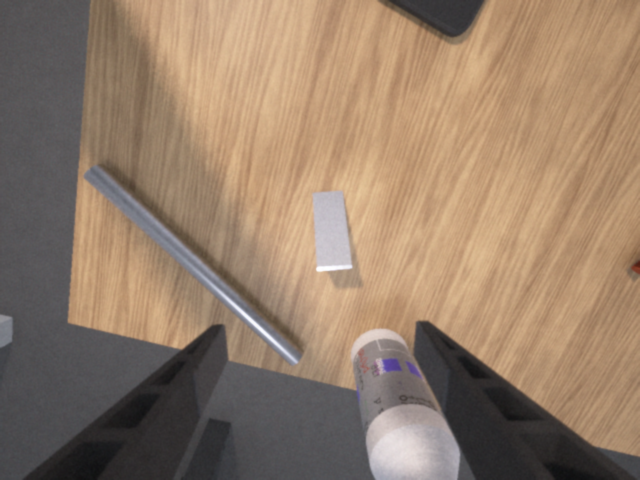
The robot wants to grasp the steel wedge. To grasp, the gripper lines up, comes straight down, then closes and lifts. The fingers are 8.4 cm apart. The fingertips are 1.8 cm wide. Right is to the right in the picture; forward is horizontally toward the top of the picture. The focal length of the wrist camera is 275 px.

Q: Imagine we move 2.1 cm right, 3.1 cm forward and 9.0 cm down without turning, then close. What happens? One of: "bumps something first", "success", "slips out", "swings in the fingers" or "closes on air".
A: success

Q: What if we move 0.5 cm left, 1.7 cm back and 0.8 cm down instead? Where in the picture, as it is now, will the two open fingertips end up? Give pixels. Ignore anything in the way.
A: (224, 363) and (395, 360)

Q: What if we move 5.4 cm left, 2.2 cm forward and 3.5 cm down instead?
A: (145, 269) and (297, 266)

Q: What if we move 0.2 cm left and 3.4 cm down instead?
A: (242, 305) and (389, 302)

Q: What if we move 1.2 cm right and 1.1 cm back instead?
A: (255, 362) and (438, 359)

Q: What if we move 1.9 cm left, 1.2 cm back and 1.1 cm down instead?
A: (198, 348) and (367, 345)

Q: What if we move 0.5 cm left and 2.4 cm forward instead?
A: (211, 291) and (408, 288)

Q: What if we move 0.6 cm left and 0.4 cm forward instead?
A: (213, 334) and (401, 330)

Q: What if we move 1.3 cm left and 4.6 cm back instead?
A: (207, 424) and (379, 420)
